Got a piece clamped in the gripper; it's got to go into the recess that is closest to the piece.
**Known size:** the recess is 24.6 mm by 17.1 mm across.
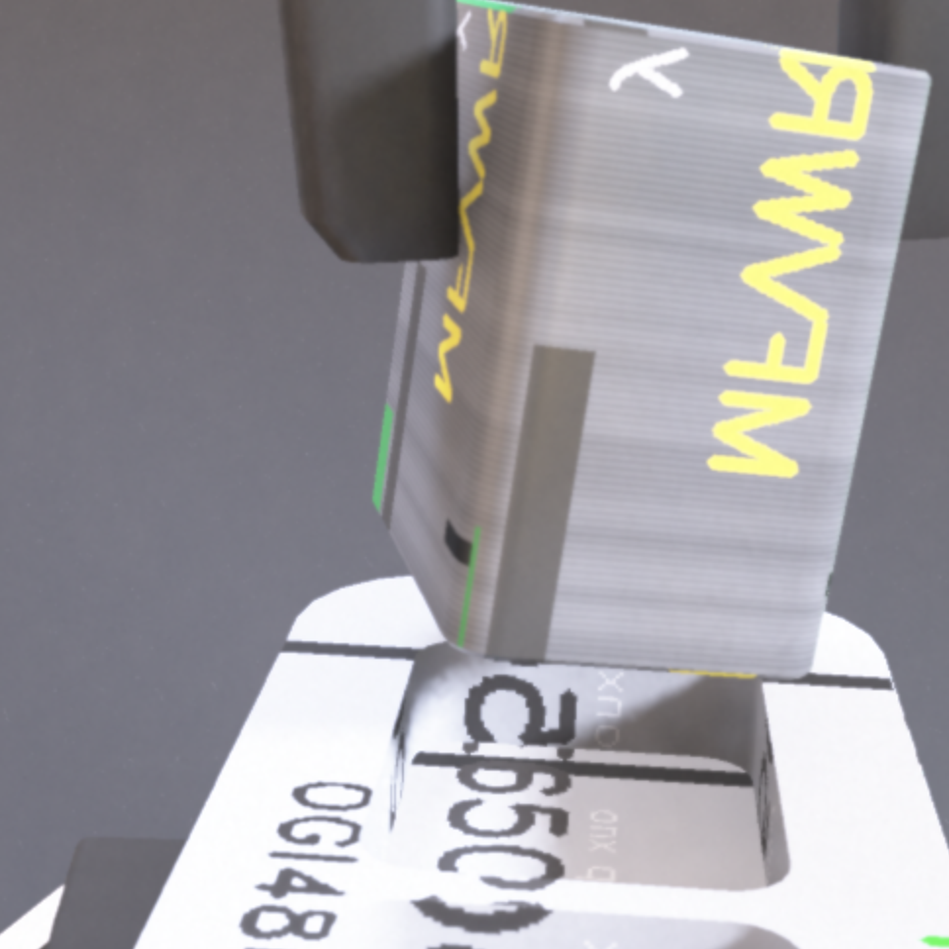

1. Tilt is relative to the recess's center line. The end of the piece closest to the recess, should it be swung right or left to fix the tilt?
It should be swung right.
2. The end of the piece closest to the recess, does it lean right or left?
It leans left.
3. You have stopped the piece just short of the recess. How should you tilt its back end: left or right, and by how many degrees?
Left, 6°
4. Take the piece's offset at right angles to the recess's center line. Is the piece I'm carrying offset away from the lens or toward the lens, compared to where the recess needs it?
It's offset away from the lens.
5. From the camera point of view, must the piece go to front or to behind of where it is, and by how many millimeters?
To front, 6.3 mm
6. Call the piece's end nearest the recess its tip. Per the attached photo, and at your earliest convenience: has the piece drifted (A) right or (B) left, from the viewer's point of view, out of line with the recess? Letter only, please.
B
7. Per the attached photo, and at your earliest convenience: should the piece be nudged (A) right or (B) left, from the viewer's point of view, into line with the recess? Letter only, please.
A
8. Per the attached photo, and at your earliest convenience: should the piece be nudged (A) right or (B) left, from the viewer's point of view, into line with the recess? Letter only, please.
A
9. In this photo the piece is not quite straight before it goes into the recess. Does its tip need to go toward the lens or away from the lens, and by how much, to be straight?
Away from the lens, 2°
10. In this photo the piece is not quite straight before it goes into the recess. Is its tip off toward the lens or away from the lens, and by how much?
Toward the lens, 2°
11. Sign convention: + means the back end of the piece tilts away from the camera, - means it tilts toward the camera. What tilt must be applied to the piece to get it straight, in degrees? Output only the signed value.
-2
